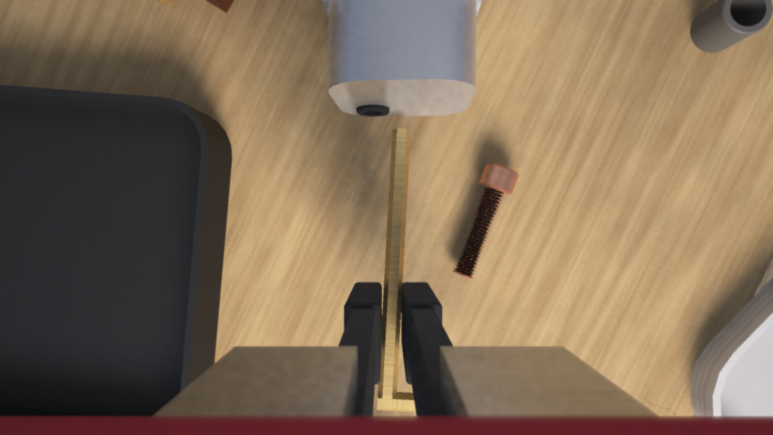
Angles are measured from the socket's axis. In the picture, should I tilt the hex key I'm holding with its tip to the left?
Yes
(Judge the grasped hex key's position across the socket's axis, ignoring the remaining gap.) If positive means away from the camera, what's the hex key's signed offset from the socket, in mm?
+2 mm
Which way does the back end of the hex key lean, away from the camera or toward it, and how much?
Toward the camera, 3 degrees.
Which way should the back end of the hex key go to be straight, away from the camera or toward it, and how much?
Away from the camera, 3 degrees.
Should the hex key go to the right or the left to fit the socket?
It should go to the left.
